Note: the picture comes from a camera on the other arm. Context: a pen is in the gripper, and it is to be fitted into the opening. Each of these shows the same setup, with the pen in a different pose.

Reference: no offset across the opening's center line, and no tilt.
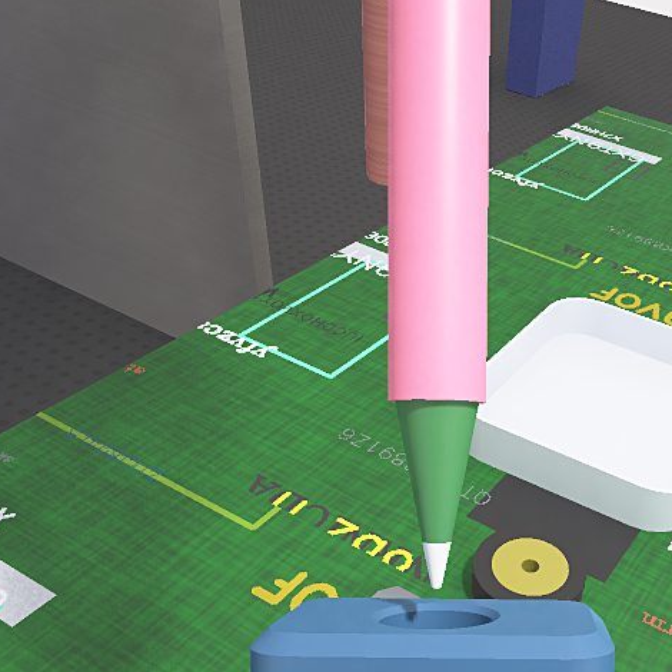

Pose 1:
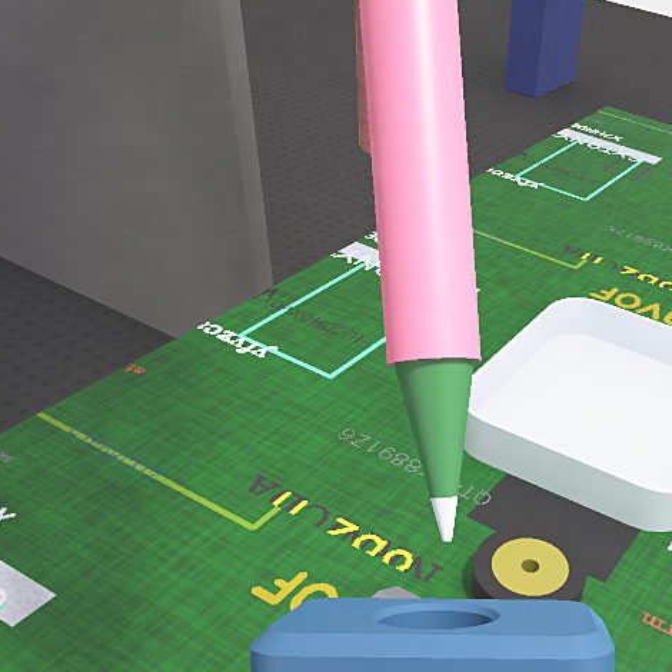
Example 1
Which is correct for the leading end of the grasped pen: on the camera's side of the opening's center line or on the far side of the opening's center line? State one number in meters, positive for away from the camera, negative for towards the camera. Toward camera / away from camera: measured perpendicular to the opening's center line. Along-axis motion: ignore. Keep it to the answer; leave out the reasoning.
0.004
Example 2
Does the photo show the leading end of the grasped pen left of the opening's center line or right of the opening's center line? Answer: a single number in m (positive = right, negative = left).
0.001

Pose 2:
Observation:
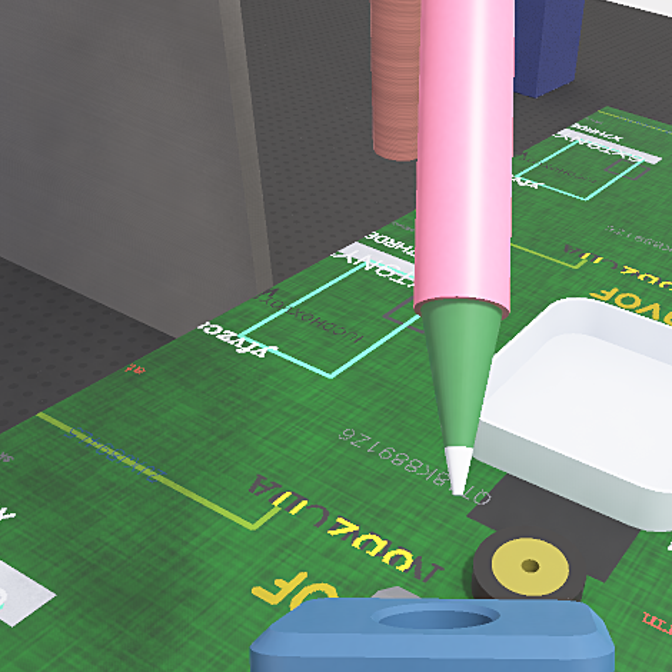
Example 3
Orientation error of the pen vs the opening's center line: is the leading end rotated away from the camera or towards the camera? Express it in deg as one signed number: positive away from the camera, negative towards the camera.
-8
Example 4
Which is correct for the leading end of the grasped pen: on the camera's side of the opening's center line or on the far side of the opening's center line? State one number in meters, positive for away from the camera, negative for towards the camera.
-0.001
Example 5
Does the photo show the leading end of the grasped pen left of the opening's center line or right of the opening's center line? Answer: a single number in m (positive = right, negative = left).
0.002

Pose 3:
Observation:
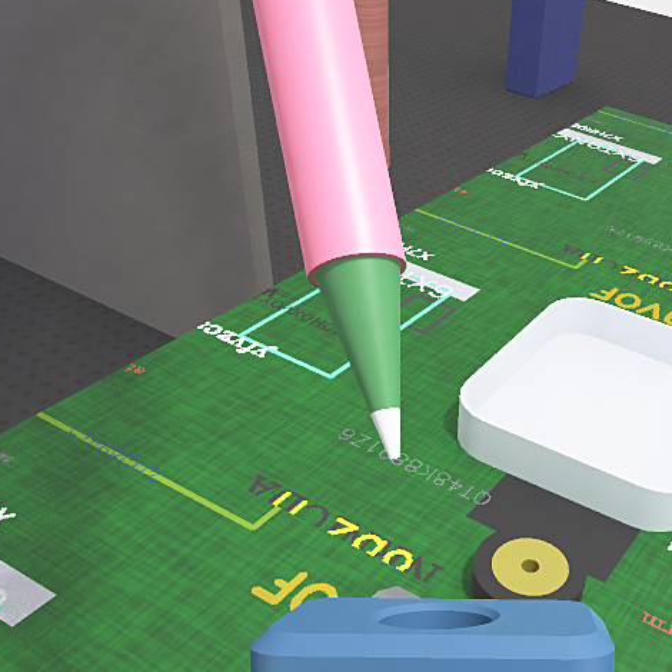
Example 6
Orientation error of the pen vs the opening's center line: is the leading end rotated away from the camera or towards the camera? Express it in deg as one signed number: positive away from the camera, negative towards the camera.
-9
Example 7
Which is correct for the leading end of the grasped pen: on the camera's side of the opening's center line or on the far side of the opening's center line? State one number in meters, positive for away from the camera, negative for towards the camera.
-0.002
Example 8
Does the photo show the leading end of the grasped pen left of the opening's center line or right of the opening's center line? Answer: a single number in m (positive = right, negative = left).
-0.004

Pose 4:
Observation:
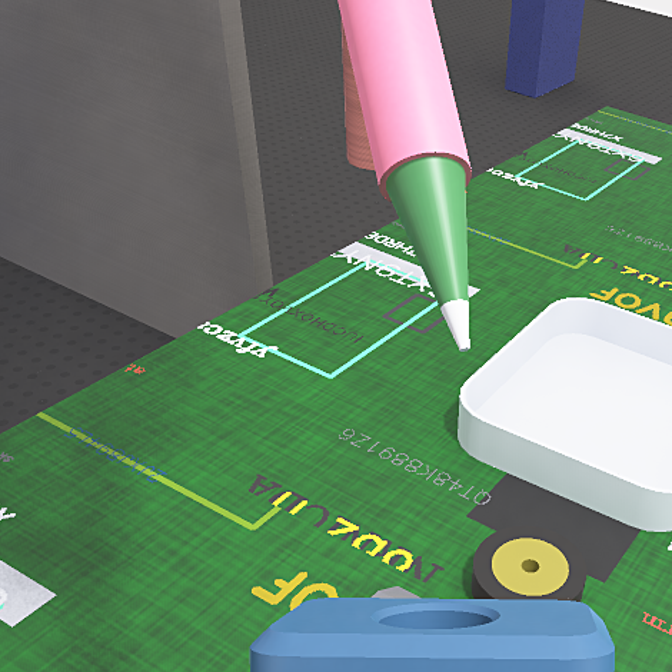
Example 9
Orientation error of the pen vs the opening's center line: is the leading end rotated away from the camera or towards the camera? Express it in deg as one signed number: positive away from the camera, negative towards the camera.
-15
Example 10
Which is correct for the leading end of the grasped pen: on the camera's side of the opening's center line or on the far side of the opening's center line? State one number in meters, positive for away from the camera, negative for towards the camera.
0.000
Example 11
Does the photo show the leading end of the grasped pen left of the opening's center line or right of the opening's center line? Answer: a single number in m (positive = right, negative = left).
0.003

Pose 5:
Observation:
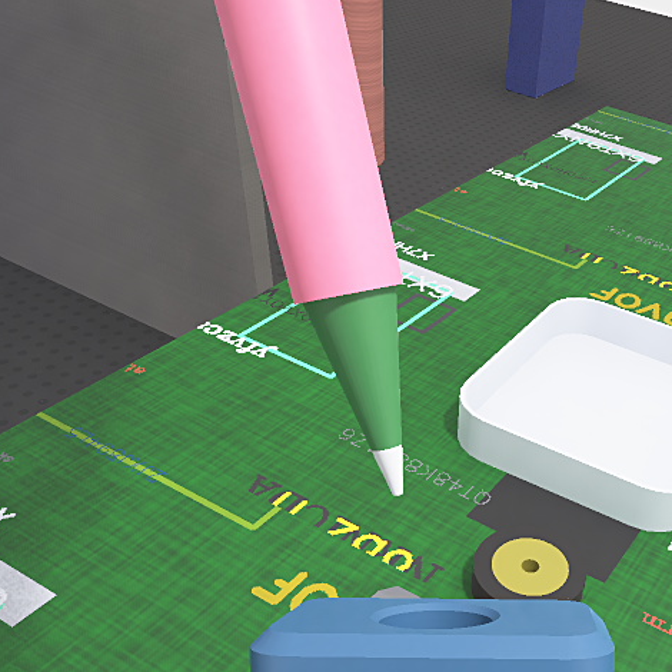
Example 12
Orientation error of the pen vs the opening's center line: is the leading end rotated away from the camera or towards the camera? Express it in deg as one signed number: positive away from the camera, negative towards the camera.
11
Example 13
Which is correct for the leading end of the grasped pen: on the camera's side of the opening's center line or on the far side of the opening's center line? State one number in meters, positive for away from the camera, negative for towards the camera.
-0.004
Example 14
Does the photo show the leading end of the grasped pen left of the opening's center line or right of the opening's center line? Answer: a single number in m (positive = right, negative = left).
-0.004

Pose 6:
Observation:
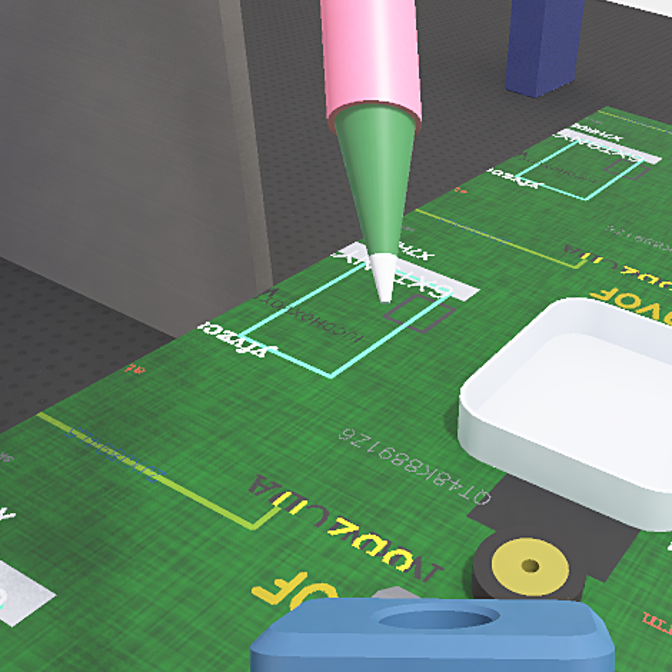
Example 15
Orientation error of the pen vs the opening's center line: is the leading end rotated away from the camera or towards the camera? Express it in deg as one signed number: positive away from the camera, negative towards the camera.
-6
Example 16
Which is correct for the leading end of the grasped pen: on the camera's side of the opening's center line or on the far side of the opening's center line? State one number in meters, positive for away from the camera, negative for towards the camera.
0.005
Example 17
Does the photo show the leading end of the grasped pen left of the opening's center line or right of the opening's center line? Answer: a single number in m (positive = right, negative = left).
-0.005

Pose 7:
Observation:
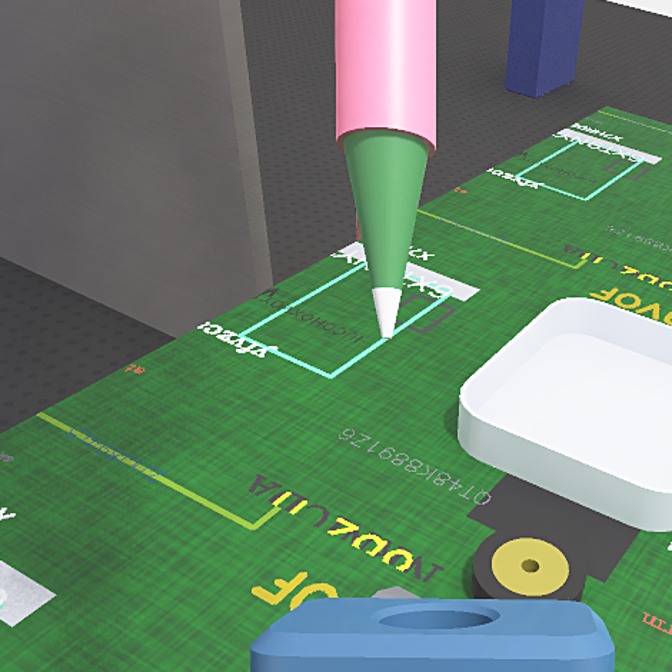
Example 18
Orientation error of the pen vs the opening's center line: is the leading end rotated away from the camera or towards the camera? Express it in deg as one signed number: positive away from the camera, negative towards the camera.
-1
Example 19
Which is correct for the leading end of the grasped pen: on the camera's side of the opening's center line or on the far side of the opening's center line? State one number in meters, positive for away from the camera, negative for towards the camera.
0.002
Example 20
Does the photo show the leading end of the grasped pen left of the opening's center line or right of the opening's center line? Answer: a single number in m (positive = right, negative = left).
-0.005
